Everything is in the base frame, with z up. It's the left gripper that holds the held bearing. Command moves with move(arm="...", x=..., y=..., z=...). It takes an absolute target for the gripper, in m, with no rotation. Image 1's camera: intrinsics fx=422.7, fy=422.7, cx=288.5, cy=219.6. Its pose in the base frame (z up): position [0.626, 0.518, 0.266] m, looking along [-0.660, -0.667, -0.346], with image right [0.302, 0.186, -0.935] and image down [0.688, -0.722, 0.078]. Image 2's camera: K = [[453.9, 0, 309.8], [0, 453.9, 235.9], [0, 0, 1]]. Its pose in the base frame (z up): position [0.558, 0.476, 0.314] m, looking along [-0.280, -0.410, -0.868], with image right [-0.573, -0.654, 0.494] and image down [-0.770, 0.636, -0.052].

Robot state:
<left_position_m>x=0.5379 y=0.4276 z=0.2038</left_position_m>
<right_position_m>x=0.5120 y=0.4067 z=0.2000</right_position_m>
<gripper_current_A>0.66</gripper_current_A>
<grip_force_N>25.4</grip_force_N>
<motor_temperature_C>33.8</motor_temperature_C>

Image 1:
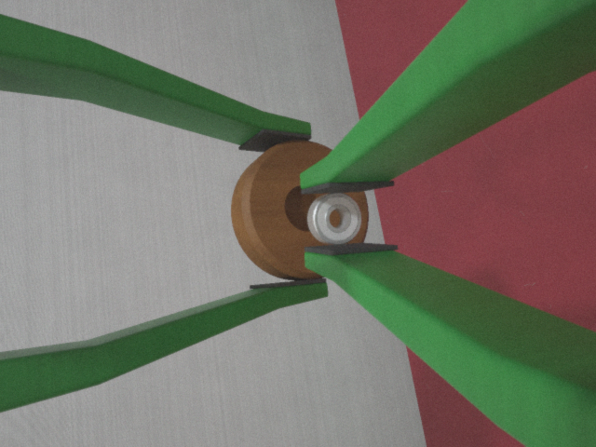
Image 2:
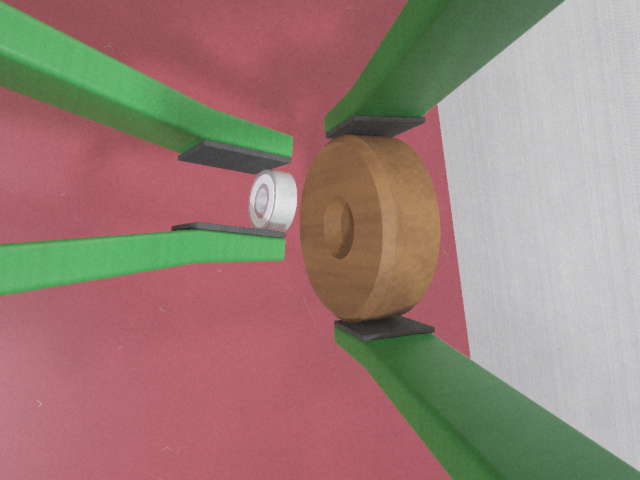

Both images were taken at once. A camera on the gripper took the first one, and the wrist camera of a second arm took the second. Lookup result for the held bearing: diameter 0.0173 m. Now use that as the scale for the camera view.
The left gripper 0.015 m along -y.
move(arm="left", x=0.5379, y=0.4126, z=0.2038)
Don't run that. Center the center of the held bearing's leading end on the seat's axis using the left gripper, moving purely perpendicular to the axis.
move(arm="left", x=0.5322, y=0.4319, z=0.2036)
